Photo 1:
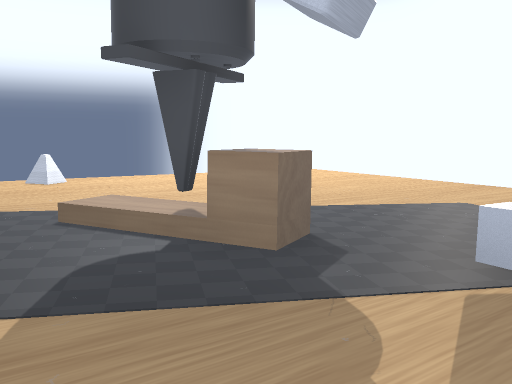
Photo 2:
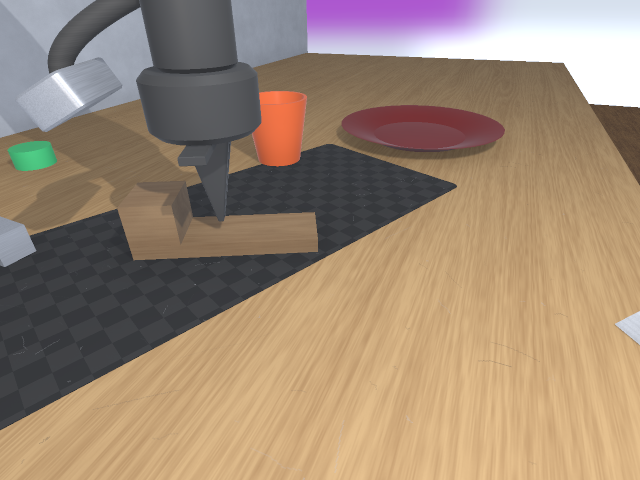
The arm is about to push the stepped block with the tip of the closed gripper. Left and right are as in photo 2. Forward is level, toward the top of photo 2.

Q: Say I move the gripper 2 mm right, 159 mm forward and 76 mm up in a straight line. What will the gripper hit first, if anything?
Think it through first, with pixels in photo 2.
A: Path of the gripper's tip: (222, 219) to (244, 86)
Height above the table: 22 mm to 99 mm
Nothing is in the way.
Answer: Nothing
